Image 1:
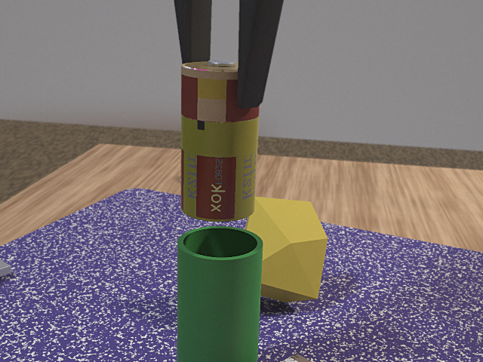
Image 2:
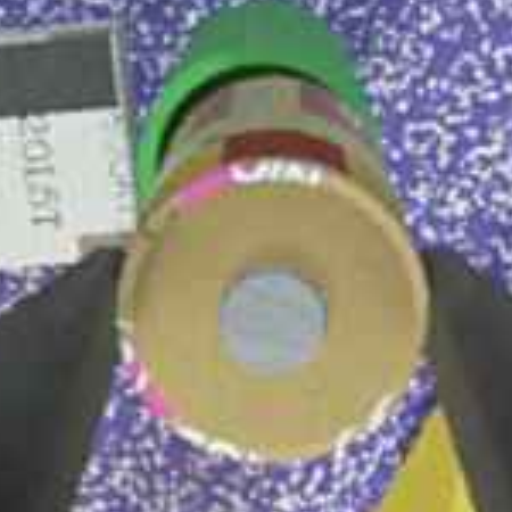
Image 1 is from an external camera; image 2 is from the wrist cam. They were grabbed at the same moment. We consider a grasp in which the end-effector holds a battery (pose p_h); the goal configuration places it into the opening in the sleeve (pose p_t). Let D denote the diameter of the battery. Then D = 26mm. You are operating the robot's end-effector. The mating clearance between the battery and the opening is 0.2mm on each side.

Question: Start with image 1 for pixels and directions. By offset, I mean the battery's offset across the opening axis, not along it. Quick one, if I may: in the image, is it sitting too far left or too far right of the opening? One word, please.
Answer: left
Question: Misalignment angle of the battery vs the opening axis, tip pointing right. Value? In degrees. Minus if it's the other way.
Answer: 0
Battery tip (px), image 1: (217, 209)
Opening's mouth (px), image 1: (220, 241)
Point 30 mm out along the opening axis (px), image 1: (222, 160)
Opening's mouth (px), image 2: (261, 170)
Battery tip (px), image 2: (274, 189)
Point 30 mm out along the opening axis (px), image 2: (259, 229)
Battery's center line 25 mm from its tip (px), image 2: (273, 243)
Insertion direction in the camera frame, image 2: [0.00, -0.29, 0.96]
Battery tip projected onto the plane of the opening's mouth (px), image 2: (274, 168)
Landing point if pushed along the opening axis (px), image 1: (217, 240)
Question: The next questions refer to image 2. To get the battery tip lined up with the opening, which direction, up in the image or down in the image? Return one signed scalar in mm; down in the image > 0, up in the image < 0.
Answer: +0.3
